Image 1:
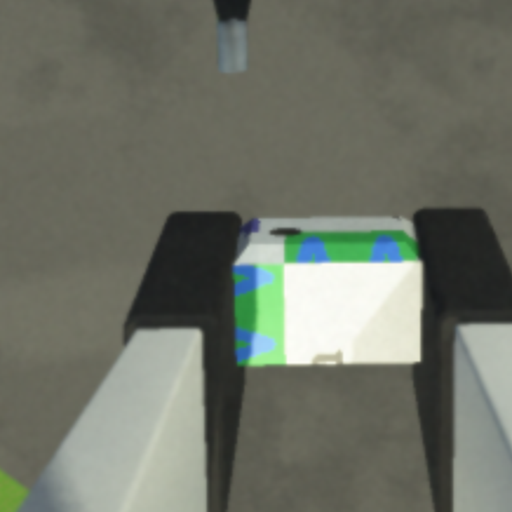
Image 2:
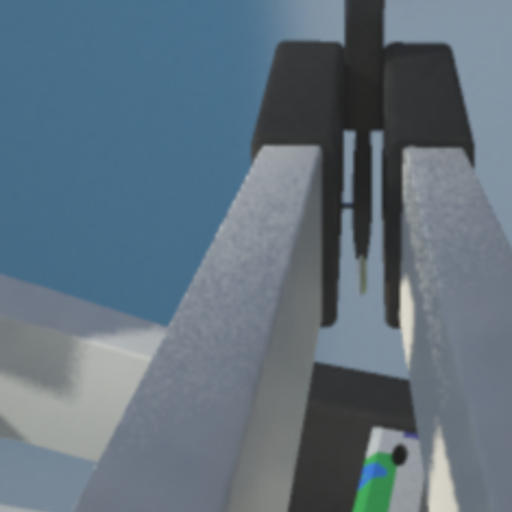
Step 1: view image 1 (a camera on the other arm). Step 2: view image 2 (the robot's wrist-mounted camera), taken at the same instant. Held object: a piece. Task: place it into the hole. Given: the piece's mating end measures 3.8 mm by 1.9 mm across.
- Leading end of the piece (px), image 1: [233, 70]
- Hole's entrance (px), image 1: [285, 231]
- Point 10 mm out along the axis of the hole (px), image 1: [284, 160]
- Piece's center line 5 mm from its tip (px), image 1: [232, 29]
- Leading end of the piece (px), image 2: [361, 288]
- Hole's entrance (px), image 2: [399, 455]
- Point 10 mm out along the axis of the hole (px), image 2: [400, 400]
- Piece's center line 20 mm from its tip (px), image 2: [362, 173]
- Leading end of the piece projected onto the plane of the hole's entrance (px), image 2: [359, 420]
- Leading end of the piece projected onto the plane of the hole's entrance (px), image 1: [239, 259]

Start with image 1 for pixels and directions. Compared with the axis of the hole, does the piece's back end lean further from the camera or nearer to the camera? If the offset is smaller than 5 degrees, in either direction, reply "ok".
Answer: ok

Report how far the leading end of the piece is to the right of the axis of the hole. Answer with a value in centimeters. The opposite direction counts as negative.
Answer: -0.60

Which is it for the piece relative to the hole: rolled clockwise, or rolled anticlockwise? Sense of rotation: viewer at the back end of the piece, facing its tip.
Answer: Anticlockwise

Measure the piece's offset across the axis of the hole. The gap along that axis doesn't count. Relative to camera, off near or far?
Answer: Near

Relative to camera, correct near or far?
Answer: Far
